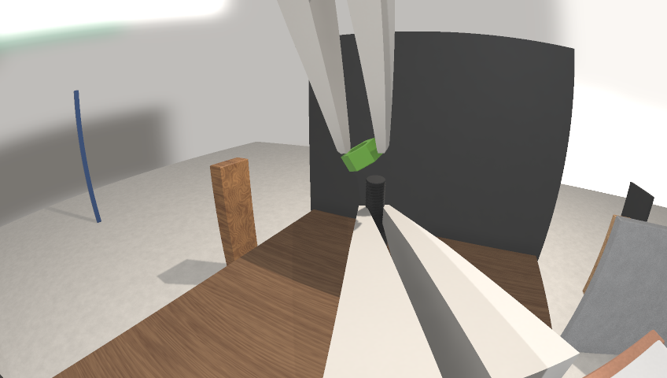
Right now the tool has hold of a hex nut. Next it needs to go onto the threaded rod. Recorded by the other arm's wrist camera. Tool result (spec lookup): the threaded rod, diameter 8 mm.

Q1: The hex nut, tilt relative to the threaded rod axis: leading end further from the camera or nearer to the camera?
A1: nearer
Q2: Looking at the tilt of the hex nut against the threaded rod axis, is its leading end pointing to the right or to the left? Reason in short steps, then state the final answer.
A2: Leading end at (366, 162)
10 mm back along its center line: (353, 140)
If it were straight, that would be at (366, 137)
The difference has a component of 13.7 px to the left
At about 2.69 px/mm, that's 13.7 / 2.69 = 5.1 mm
Its tail end leans asin(5.1 / 10) = 31° that way, so its leading end points to the right
Answer: right
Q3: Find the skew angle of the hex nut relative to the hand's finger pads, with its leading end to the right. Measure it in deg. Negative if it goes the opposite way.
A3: +24
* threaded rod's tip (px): (375, 179)
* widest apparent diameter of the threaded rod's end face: 20 px
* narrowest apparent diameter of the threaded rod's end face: 9 px
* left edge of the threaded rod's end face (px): (366, 178)
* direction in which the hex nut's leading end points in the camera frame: [0.52, 0.83, 0.20]
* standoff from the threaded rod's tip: 6.8 mm
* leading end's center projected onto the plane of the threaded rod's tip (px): (366, 178)
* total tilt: 32°
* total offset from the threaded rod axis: 3.7 mm
